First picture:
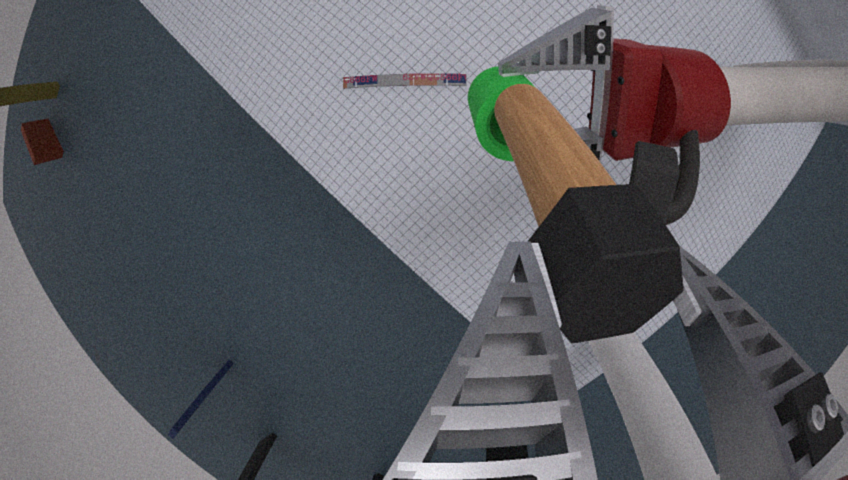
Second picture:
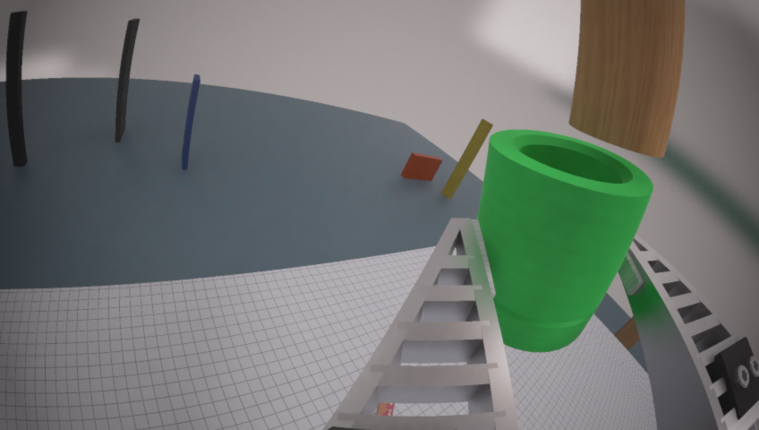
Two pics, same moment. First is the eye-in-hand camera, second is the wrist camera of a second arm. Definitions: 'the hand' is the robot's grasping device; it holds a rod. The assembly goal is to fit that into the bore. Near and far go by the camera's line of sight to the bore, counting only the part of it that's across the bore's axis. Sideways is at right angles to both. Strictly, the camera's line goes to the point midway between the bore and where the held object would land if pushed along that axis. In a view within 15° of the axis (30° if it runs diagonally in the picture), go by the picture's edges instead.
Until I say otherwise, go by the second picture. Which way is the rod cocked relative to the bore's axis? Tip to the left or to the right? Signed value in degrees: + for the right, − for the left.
0
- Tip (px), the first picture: (521, 109)
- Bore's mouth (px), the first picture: (516, 125)
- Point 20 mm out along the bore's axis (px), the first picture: (525, 143)
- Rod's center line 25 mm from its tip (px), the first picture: (535, 131)
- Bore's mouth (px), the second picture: (573, 154)
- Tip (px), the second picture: (616, 136)
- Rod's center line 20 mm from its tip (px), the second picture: (630, 52)
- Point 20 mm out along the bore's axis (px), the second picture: (588, 67)
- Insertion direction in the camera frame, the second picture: [0.01, 0.86, 0.51]
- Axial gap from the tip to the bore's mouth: 6 mm
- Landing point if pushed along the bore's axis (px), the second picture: (610, 161)
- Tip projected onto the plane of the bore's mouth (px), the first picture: (518, 105)
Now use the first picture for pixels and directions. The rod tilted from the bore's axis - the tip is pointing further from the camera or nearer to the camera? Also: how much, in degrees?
0 degrees
